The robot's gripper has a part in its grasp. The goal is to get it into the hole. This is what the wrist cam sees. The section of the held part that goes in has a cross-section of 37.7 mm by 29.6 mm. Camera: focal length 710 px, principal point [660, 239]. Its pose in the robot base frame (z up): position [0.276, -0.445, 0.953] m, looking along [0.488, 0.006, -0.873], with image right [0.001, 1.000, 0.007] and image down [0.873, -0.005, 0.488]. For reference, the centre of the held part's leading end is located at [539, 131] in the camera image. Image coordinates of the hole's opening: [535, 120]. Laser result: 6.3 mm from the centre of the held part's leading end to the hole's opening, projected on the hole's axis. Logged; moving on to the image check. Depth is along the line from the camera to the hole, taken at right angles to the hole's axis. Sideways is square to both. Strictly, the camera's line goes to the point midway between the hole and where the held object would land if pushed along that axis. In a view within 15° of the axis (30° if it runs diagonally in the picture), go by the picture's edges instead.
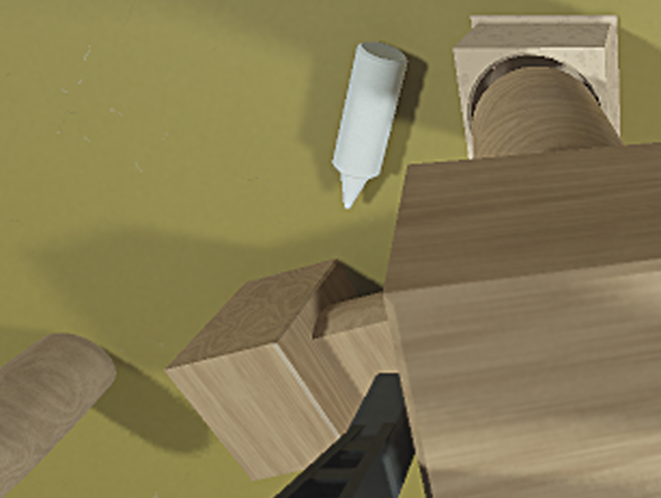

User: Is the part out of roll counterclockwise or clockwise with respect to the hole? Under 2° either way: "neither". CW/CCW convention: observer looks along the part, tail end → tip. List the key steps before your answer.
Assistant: Across its tip, its midline runs from [472, 137] to [603, 126]
Matched to the hole, that would run from [472, 137] to [603, 126]
So it's rolled about 0°
=> neither

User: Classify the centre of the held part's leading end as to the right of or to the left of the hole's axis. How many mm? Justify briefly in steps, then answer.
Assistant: Tip at [539, 131], hole at [535, 120]
Gap along the axis ≈ 6.3 mm
Pushed straight in, it lands at [542, 124]
Its miss has a component of 7.8 px right
Scale that way ≈ 3.46 px/mm
Offset = 7.8 / 3.46 = 2.3 mm
=> Right, 2.3 mm

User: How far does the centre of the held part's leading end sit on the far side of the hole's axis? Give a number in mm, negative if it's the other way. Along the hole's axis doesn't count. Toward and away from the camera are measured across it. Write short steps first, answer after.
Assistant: Tip at [539, 131], hole at [535, 120]
Gap along the axis ≈ 6.3 mm
Pushed straight in, it lands at [542, 124]
Its miss has a component of 1.1 px to the far side
Scale that way ≈ 3.15 px/mm
Offset = 1.1 / 3.15 = 0.3 mm
=> +0.3

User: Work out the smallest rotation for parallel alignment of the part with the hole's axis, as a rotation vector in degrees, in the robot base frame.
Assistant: [14, 3, 0]

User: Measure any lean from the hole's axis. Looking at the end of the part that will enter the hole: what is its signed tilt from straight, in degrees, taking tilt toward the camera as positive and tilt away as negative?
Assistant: -9°

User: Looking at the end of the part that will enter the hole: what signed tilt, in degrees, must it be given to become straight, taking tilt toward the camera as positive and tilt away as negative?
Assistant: 9°

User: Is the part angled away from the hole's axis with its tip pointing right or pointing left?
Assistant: Left

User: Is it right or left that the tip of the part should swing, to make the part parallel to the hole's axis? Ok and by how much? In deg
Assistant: Right, 11°

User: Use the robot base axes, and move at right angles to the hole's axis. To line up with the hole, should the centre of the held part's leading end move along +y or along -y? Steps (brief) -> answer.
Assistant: Move right ≈ -2.3 mm, along [0.43, 0.90, 0.00]
Move to the far side ≈ -0.4 mm, along [0.90, -0.43, 0.00]
y: -2.3 × 0.9 + -0.4 × -0.43 = -1.9 mm
=> -y

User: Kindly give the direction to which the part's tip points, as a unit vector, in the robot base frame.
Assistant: [0.05, -0.24, -0.97]

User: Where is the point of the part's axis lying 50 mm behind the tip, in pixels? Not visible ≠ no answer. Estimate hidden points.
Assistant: [560, 197]

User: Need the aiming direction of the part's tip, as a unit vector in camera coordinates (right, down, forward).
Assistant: [-0.25, -0.43, 0.87]

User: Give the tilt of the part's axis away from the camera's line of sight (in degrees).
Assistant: 18°

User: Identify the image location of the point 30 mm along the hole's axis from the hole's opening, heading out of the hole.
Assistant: [518, 159]

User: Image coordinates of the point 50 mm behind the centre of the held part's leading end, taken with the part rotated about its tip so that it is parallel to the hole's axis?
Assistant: [507, 210]

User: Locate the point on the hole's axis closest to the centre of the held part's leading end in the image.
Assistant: [532, 127]
